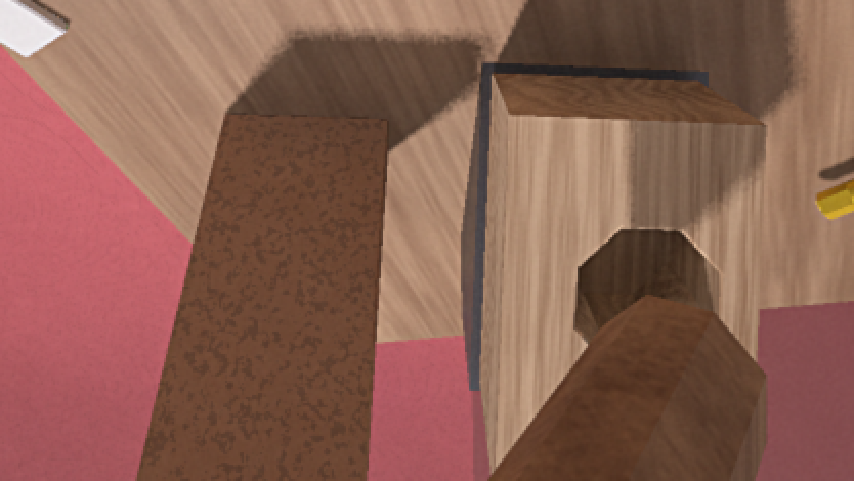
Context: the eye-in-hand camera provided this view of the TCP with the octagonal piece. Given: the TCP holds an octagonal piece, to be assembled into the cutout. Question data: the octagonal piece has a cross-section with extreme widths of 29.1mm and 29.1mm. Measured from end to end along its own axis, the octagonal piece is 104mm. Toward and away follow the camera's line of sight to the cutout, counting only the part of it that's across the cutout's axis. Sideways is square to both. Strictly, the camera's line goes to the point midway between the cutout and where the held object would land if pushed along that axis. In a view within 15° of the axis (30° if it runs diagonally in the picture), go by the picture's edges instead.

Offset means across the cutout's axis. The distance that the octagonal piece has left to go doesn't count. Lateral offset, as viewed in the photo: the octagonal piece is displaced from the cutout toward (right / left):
Left
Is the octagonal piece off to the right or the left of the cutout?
It's off to the left.
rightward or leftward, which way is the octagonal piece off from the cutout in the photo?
leftward
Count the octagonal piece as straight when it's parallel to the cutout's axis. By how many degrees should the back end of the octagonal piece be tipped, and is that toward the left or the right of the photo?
29°, toward the right.
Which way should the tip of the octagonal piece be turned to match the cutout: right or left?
Left
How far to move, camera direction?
4 mm toward the camera.
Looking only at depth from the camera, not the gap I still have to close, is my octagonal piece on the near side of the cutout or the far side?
It's on the far side.
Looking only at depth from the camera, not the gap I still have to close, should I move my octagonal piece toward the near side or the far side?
Toward the near side.
